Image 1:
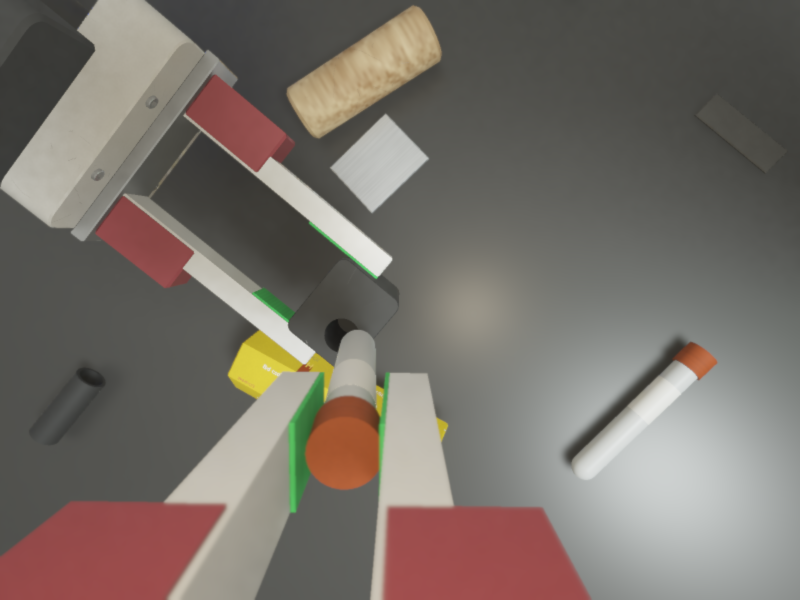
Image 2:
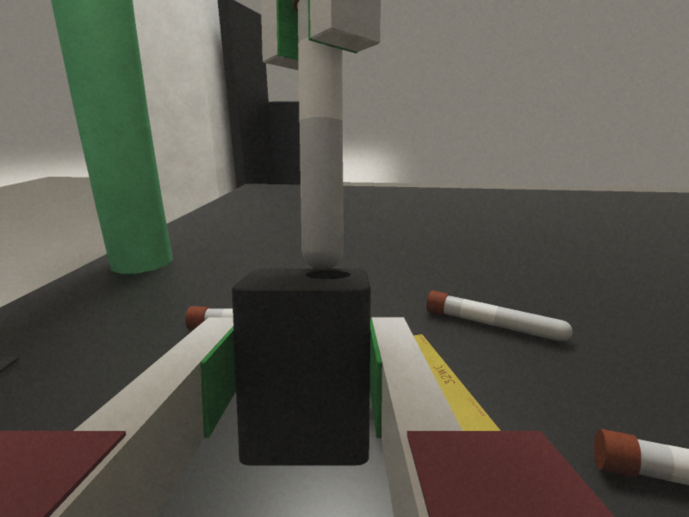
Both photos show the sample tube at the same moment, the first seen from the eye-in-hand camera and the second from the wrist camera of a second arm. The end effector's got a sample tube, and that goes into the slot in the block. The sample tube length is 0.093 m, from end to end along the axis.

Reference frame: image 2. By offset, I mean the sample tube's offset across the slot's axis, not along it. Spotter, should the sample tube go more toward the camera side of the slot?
Yes
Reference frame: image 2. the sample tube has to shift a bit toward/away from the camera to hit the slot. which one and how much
toward, 7 mm
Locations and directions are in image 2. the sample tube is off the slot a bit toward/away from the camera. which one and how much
away, 7 mm
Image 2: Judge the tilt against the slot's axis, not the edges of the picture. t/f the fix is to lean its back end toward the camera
true
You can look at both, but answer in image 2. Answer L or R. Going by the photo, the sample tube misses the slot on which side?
L
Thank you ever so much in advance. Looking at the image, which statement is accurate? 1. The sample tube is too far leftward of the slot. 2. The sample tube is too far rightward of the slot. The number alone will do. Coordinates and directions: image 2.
1
